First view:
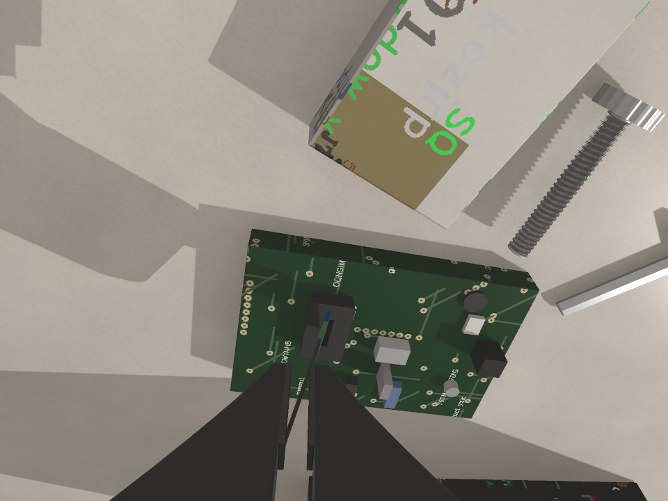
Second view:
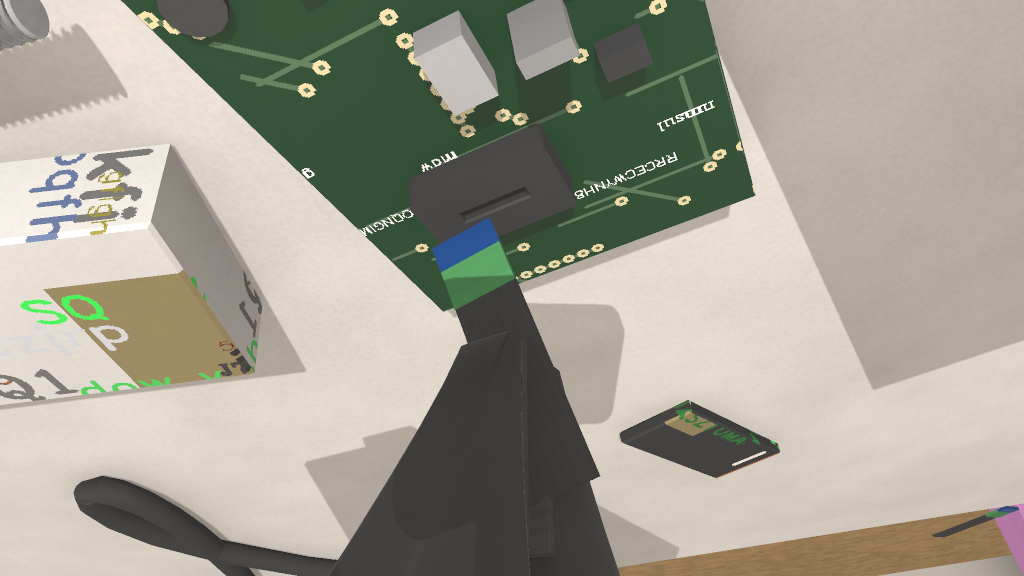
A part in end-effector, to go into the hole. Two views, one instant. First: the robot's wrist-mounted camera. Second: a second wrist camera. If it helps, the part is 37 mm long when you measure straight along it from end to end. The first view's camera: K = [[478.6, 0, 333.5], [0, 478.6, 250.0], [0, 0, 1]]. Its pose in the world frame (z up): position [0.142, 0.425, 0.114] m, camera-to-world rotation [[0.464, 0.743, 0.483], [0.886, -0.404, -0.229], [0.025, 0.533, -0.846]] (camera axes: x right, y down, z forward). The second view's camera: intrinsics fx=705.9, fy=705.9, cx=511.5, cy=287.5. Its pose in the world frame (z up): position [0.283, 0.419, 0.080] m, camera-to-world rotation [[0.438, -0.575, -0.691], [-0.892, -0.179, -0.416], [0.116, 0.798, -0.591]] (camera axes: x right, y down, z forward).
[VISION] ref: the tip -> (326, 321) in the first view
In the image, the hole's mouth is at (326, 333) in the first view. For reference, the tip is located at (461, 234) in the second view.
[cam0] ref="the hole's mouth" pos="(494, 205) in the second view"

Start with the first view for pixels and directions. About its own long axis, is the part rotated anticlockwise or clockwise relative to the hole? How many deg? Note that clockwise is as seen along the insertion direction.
Clockwise, 1.1 degrees
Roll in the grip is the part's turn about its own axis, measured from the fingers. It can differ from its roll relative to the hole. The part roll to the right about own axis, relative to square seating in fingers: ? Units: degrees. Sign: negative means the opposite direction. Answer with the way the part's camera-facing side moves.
7.2
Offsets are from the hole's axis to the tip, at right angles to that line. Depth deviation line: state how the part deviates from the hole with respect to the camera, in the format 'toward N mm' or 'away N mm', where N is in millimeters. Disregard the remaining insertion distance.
toward 5.9 mm
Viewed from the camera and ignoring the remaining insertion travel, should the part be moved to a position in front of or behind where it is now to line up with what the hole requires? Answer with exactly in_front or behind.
behind
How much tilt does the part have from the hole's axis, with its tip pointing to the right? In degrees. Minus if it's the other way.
15.3
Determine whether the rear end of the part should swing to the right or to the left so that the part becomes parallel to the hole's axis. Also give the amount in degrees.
Right, 15.3 degrees
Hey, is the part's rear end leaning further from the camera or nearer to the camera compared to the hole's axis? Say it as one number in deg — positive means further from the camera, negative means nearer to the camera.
6.2
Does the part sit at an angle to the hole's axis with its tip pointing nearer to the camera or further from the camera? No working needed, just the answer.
Nearer
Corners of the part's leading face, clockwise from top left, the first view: (327, 309), (331, 310), (325, 332), (321, 331)
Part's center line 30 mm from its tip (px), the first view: (292, 419)
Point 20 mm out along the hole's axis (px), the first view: (327, 390)
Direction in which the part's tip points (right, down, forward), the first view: [0.24, -0.60, 0.76]
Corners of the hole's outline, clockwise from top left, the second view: (459, 215), (524, 188), (529, 196), (465, 222)
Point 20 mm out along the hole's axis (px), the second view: (511, 328)
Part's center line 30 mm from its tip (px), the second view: (541, 435)
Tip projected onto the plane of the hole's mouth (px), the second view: (460, 225)
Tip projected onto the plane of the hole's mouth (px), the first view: (326, 317)
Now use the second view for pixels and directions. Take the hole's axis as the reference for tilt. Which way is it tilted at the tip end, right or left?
left
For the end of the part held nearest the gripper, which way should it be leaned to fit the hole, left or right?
left
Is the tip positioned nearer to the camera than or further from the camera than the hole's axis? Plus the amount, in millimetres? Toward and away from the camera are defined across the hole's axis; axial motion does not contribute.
Further, 3.2 mm
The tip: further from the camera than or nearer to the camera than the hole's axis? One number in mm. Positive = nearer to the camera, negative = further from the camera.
-3.2
